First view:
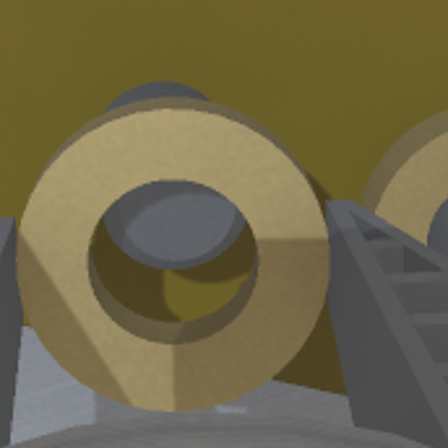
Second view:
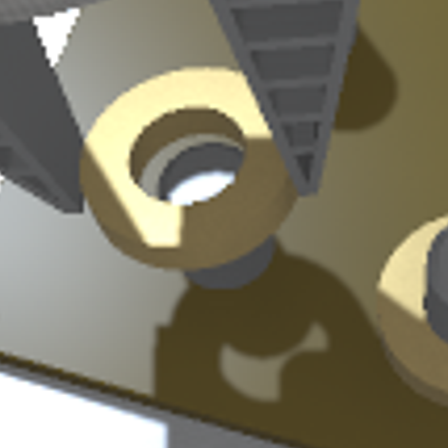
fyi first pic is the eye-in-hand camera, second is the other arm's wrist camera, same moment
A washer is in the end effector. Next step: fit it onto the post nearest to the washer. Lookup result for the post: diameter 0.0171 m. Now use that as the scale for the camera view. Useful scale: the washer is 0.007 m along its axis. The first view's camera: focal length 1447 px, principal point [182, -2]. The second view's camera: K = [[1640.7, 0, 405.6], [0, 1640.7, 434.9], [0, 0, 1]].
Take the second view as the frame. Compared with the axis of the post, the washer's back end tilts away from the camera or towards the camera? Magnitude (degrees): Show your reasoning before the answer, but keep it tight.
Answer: Leading end at [197, 181]
10 mm back along its center line: [181, 140]
If it were straight, that would be at [188, 147]
The difference has a component of 8.5 px away from the camera
At about 5.86 px/mm, that's 8.5 / 5.86 = 1.5 mm
Its back end leans asin(1.5 / 10) = 9° that way, so its leading end points towards the camera
So: Away, 9 degrees
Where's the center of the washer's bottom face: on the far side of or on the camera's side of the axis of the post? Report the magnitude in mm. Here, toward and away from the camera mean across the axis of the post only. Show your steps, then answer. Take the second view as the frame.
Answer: The second view: leading end at [197, 181], post at [209, 183]
The first view: leading end at [173, 243], post at [178, 207]
Let g be the gap along the axis, d the offset away from the second view's camera, and s the offset to the right in the second view
s ≈ -1.7 mm
In the second view it looks 0.7 mm out along the axis: 0.51 g + 0.86 d + 0.01 s = 0.7
In the first view it looks 3.6 mm out along the axis: 0.4 g - 0.92 d - 0.01 s = 3.6
Solving: g = 4.6 mm, d = -1.9 mm
So: Camera's side, 1.9 mm
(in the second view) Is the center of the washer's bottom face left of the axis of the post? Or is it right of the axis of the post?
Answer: Left
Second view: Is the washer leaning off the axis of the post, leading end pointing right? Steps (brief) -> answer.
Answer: Leading end at [197, 181]
10 mm back along its center line: [181, 140]
If it were straight, that would be at [188, 147]
The difference has a component of 5.1 px left
At about 6.81 px/mm, that's 5.1 / 6.81 = 0.7 mm
Its back end leans asin(0.7 / 10) = 4° that way, so its leading end points right
So: Yes
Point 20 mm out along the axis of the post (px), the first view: [201, 284]
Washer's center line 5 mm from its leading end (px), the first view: [173, 257]
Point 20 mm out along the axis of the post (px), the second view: [192, 113]
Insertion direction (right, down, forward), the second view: [0.01, 0.36, 0.93]
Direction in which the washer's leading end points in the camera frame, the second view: [0.12, 0.47, 0.88]
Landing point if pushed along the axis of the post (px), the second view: [201, 196]
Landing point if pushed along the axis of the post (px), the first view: [168, 226]
